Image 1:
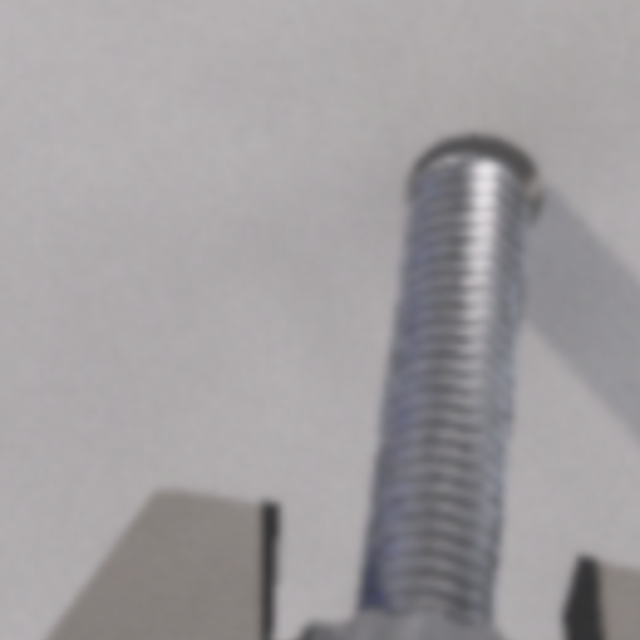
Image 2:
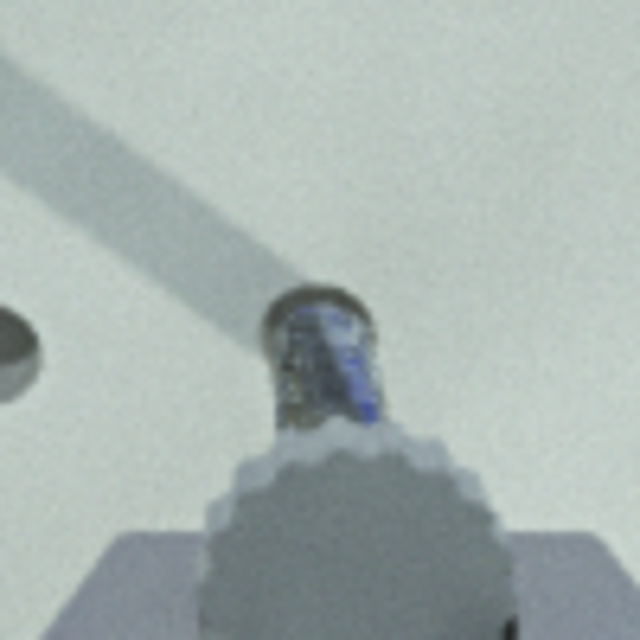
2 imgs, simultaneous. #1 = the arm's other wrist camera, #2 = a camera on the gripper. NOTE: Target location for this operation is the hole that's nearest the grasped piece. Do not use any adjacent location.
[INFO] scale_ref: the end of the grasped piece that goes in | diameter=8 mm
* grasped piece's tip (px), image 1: [470, 199]
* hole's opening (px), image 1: [474, 193]
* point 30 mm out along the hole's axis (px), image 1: [472, 469]
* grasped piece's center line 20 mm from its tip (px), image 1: [446, 417]
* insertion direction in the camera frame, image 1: [0.02, -0.52, 0.85]
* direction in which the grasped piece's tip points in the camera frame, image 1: [0.09, -0.65, 0.76]
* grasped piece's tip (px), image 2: [322, 352]
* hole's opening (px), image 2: [317, 336]
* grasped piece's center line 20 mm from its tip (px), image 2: [334, 437]
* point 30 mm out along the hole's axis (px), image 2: [320, 536]
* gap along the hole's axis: 1.6 mm
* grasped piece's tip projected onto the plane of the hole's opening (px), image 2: [322, 342]
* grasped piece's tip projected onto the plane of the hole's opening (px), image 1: [470, 186]

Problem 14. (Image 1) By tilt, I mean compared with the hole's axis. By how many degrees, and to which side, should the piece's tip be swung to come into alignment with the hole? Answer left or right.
4 degrees, left

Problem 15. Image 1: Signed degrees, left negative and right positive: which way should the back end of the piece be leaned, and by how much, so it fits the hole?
+4°

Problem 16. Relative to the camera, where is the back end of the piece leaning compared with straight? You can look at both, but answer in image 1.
Away from the camera

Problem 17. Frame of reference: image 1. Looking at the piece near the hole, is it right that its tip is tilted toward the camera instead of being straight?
Yes
